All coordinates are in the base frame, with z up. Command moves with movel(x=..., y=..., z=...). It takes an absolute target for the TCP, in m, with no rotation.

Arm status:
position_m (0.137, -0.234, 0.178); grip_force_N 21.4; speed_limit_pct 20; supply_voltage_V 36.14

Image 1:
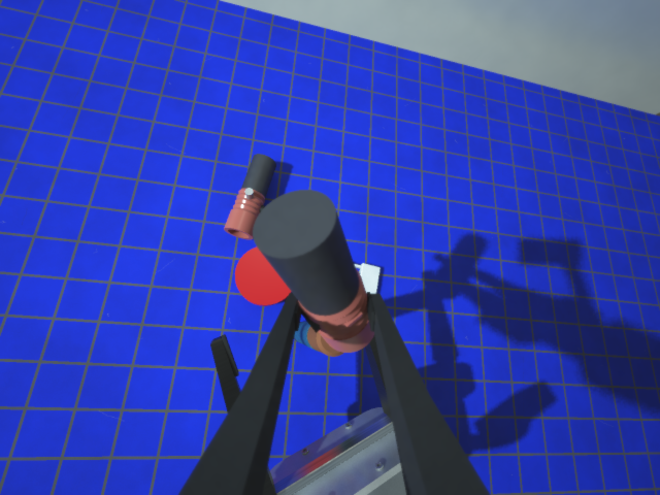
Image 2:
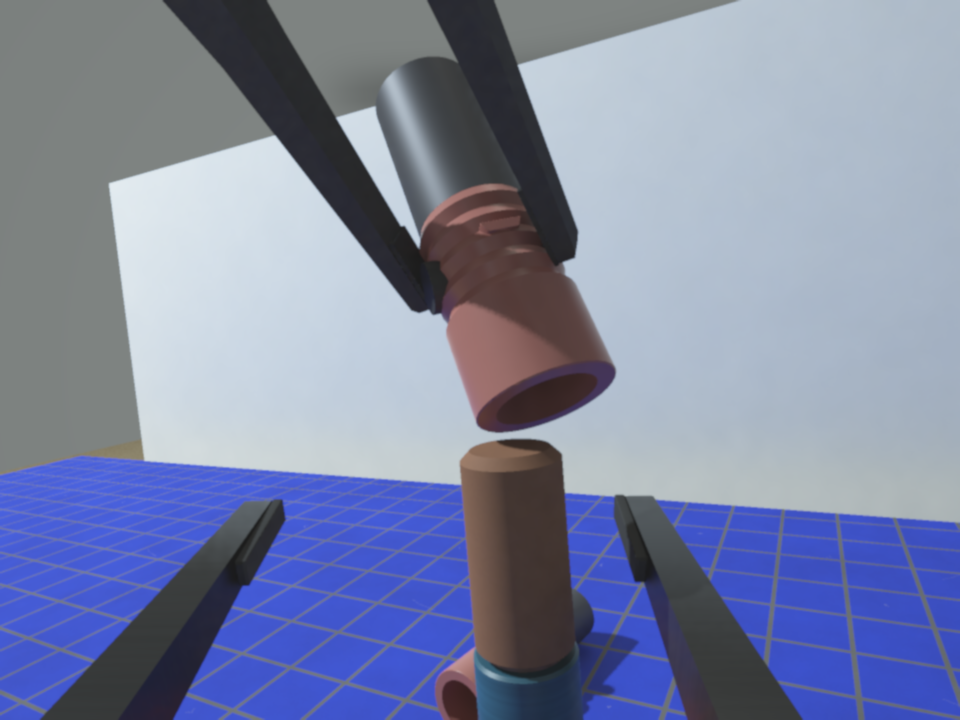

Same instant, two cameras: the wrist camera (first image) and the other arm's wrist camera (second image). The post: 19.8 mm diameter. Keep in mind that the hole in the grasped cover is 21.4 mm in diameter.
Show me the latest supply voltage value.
36.14 V
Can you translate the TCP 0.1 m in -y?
movel(x=0.137, y=-0.334, z=0.178)
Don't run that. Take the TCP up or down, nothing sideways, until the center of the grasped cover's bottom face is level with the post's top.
movel(x=0.137, y=-0.234, z=0.170)
